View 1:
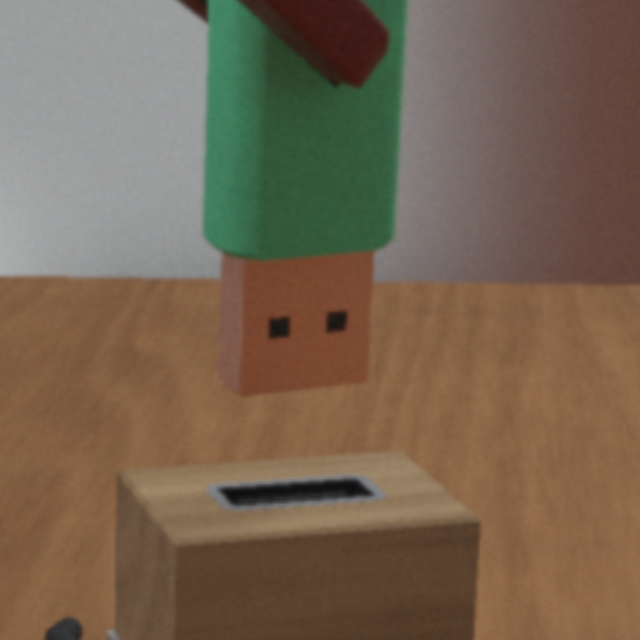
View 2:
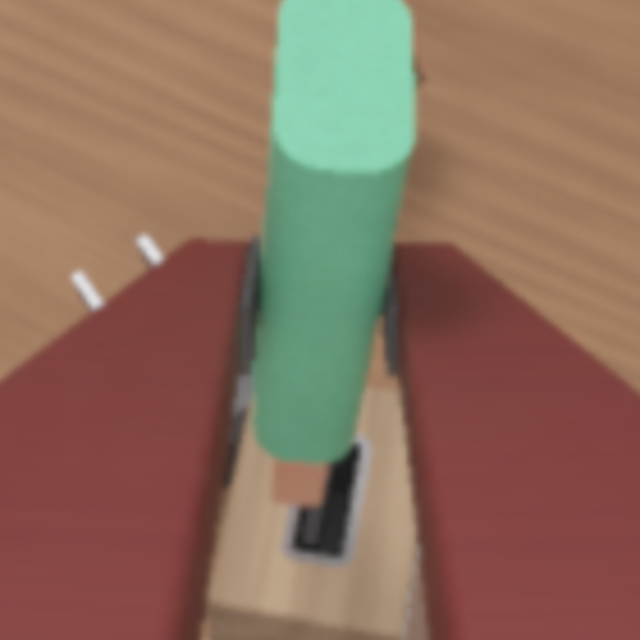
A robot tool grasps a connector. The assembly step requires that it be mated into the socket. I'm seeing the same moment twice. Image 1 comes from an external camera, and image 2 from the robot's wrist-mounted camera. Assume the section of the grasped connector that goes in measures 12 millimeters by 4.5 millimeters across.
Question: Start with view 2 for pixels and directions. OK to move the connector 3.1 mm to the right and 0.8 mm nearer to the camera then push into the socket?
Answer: Not yet. Tilt the connector's rear end 2 degrees to the left, pivoting on its tip. Turn it 9 degrees clockwise, as seen from its rear end. Then make that move, and slide it straight in.
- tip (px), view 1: (292, 382)
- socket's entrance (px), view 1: (296, 492)
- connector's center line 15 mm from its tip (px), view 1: (300, 206)
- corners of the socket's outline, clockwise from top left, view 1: (215, 488), (357, 478), (376, 496), (232, 507)
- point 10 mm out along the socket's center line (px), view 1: (300, 377)
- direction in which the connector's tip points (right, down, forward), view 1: [-0.07, 0.92, 0.37]
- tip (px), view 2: (297, 446)
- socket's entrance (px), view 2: (327, 496)
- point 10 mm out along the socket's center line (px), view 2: (331, 449)
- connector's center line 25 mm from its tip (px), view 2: (315, 301)
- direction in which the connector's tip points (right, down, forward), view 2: [-0.09, 0.64, 0.76]
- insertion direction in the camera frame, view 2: [-0.06, 0.65, 0.76]
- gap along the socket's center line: 8.6 mm
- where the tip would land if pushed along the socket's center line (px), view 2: (295, 487)
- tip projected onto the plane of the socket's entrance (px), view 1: (289, 480)
